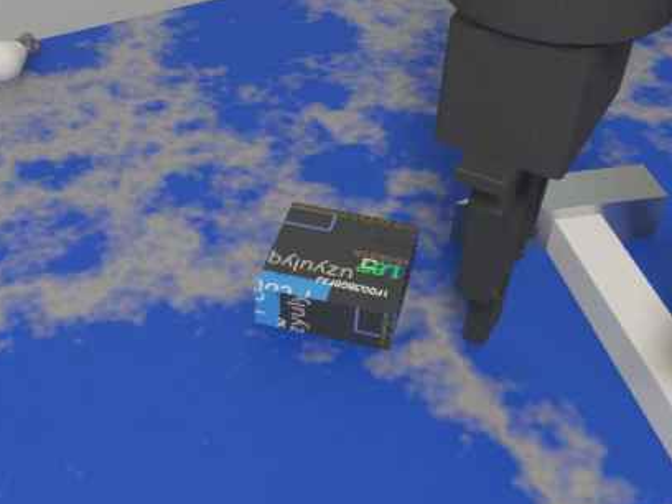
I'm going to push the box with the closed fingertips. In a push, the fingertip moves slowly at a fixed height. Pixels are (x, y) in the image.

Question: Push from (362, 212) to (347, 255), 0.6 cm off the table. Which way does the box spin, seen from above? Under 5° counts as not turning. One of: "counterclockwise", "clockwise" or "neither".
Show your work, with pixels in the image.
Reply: In the image, it goes mostly down.
The center of mass is at (338, 272). Projected to the push's height, it's at (338, 281).
The push's line passes through the center of mass.
Pushing down, through the center of mass, slides it with almost no turn.
Answer: neither
